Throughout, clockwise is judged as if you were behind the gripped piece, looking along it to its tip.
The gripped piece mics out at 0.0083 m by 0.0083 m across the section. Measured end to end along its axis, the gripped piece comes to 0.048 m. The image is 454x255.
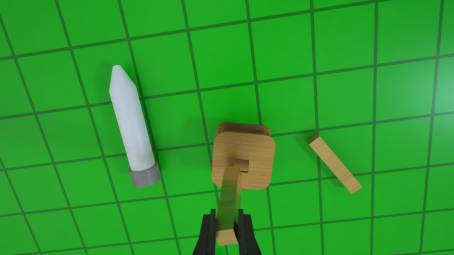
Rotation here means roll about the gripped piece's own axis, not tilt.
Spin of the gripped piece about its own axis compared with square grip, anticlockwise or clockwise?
anticlockwise
